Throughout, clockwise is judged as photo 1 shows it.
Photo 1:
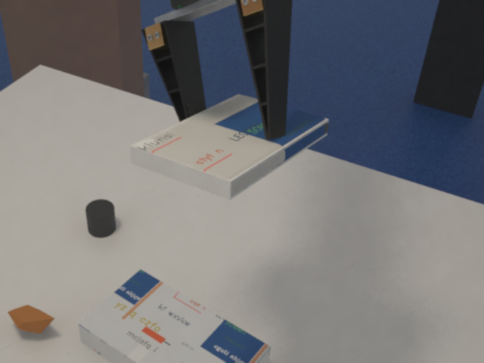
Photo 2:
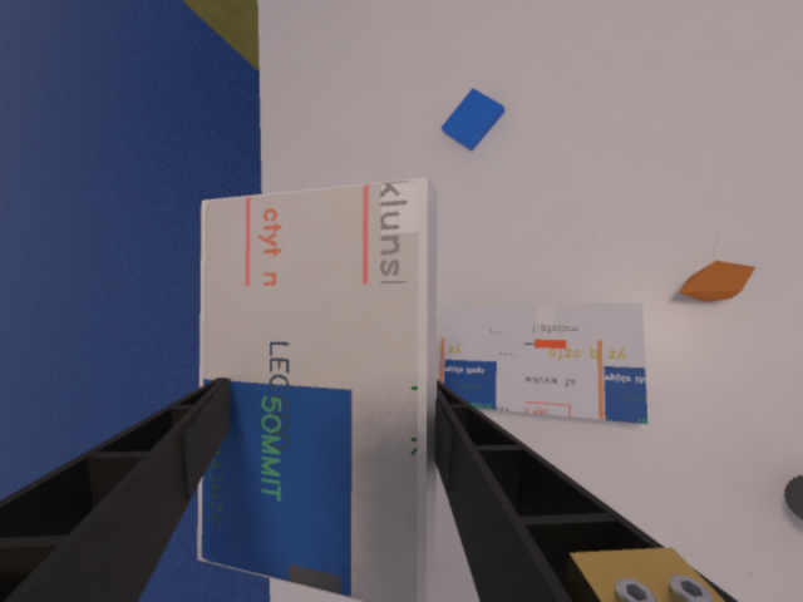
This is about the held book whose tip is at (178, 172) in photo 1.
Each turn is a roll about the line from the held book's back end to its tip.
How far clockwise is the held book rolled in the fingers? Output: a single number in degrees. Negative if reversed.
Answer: 25.3

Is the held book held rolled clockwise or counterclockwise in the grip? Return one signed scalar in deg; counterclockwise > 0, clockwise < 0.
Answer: -25.3
